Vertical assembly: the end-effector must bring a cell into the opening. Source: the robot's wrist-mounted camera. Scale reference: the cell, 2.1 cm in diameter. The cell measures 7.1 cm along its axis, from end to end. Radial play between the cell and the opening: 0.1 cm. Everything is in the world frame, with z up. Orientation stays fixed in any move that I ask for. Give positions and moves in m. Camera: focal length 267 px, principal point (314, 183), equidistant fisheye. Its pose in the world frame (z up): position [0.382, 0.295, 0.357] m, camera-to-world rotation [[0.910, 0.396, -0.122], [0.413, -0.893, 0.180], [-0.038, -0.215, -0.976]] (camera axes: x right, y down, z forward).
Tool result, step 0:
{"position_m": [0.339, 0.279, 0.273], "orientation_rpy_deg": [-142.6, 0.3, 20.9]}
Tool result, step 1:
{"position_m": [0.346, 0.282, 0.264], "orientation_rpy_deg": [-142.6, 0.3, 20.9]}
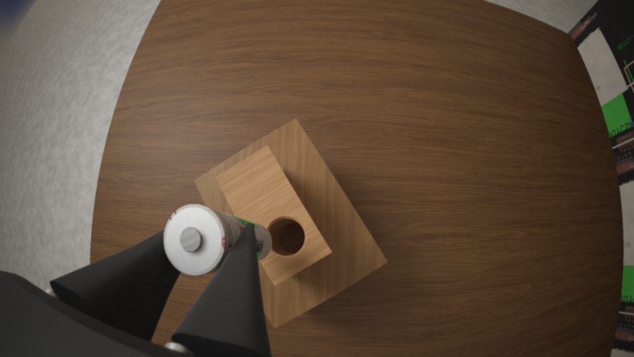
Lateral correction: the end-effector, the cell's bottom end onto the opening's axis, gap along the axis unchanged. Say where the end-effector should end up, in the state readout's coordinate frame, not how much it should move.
[0.358, 0.291, 0.264]

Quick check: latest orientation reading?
[-142.6, 0.3, 20.9]
